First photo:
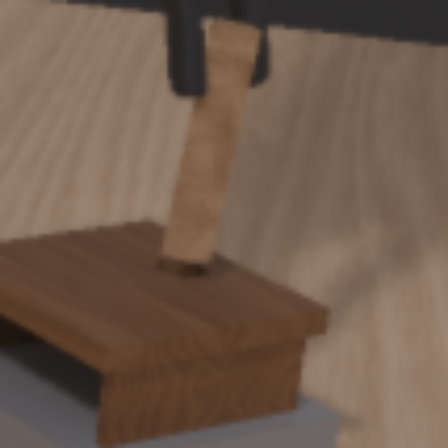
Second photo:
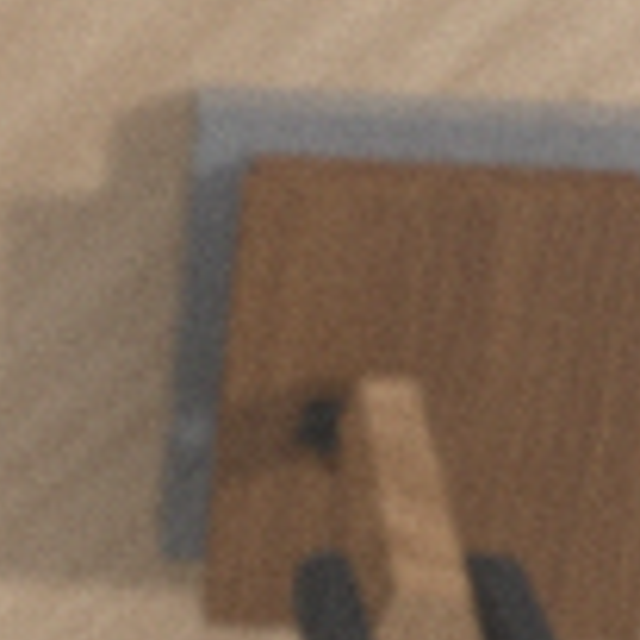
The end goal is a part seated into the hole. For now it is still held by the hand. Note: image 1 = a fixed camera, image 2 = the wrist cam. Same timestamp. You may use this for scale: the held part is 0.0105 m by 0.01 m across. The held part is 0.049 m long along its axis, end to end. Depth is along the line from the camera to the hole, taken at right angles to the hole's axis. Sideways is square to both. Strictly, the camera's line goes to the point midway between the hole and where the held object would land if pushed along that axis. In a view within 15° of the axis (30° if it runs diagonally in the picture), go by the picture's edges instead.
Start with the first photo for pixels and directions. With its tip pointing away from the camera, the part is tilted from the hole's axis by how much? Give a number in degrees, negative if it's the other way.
-4

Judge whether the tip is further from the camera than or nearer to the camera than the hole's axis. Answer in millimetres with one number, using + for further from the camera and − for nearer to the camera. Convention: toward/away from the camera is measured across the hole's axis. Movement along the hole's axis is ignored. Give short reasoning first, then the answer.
The first photo: tip at (185, 254), hole at (181, 268)
The second photo: tip at (384, 413), hole at (334, 434)
Let g be the gap along the axis, d the offset away from the first photo's camera, and s the offset to the right in the first photo
s ≈ 0.4 mm
In the first photo it looks 2.9 mm out along the axis: 0.95 g + 0.32 d = 2.9
In the second photo it looks 6.6 mm across the axis (right is positive): -0.92 d - 0.4 s = 6.6
Solving: g = 5.5 mm, d = -7.3 mm
Answer: -7.3

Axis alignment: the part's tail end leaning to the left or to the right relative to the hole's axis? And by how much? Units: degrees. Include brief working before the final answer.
Tip at (185, 254)
30 mm back along its center line: (215, 117)
If it were straight, that would be at (202, 118)
The difference has a component of 12.4 px to the right
At about 4.85 px/mm, that's 12.4 / 4.85 = 2.6 mm
Its tail end leans asin(2.6 / 30) = 5° that way, so its tip points to the left
Answer: Right, 5 degrees
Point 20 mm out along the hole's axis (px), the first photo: (192, 179)
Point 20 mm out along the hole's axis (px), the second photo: (363, 511)
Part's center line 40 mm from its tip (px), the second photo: (418, 585)
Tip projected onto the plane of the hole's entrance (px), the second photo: (375, 394)
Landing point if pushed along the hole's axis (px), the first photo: (182, 279)

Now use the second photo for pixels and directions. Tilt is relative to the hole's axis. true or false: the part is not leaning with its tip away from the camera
false

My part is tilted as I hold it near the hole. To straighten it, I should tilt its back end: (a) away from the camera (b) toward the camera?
a

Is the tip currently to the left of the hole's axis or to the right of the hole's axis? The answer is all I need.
Right

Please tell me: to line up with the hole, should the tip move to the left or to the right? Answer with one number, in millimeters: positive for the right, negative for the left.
-6.7
